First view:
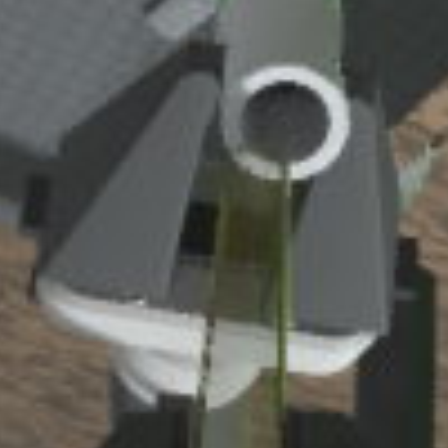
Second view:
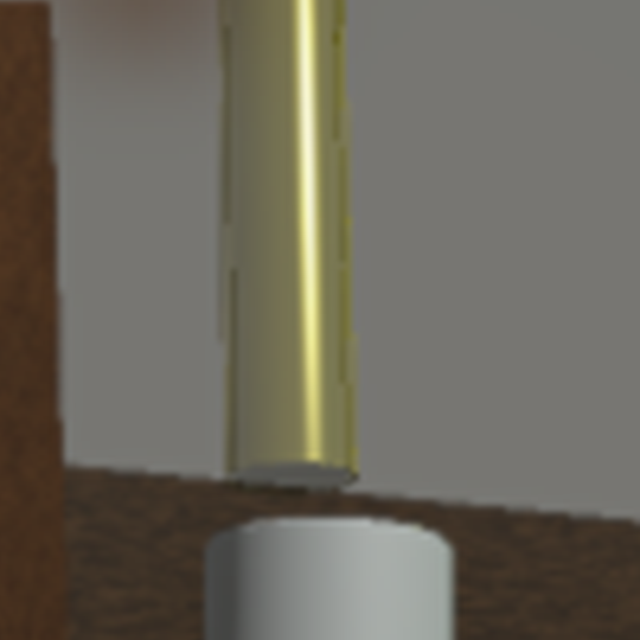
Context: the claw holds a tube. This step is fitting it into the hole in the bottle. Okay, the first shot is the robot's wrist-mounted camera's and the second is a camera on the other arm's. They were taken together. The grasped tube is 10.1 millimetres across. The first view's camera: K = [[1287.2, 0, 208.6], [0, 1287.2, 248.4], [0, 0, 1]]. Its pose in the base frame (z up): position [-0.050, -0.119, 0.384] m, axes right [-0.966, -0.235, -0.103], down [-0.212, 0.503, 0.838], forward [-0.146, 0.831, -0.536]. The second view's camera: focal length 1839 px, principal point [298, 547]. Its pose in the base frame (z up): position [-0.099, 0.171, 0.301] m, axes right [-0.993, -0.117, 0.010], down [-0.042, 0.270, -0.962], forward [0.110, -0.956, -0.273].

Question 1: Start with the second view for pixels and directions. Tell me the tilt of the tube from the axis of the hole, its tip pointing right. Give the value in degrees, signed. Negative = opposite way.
2.0

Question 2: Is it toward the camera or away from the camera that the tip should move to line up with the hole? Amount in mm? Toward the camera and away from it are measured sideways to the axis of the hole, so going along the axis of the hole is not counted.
Away, 7.2 mm
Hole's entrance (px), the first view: [284, 123]
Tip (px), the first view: [257, 172]
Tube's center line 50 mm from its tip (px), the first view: [244, 355]
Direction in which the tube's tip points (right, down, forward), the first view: [0.06, -0.49, 0.87]
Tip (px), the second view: [290, 478]
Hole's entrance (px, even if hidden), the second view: [328, 545]
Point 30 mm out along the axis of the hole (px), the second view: [332, 192]
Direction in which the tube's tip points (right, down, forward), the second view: [0.02, 0.98, -0.21]
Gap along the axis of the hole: 3.5 mm
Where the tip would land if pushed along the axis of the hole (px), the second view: [290, 523]
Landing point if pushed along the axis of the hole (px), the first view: [257, 162]

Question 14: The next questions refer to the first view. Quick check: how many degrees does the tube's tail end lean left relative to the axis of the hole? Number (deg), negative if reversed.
2.0

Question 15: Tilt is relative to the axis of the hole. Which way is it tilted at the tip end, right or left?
right

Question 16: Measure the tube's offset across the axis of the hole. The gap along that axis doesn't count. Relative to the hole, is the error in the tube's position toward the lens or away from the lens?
Away from the lens

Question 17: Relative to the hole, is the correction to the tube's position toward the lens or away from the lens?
Toward the lens

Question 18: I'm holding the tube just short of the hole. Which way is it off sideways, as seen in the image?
Left.

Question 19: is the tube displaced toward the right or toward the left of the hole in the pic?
toward the left
